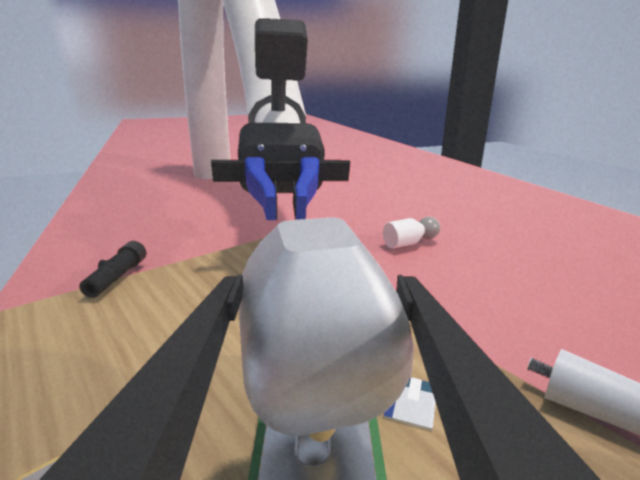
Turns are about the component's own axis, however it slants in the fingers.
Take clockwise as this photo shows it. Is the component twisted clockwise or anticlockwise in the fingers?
Anticlockwise
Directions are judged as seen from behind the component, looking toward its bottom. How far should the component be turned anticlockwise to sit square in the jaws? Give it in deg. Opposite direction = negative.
-12.5
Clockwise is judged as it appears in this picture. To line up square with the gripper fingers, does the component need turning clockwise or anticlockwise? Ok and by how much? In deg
Clockwise, 12.5°
